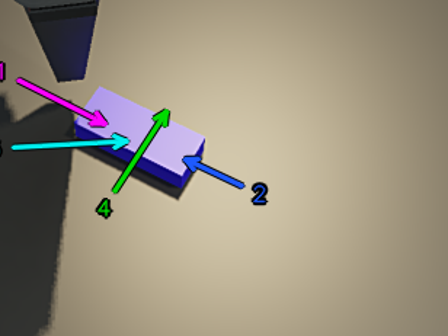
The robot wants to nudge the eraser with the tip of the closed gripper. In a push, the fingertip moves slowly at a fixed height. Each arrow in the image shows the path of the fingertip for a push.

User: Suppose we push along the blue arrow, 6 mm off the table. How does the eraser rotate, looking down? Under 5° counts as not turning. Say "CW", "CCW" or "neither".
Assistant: neither

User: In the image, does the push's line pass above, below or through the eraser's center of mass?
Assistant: Through it

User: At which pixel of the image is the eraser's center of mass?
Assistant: [139, 136]

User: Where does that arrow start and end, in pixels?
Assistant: From [241, 185] to [185, 159]
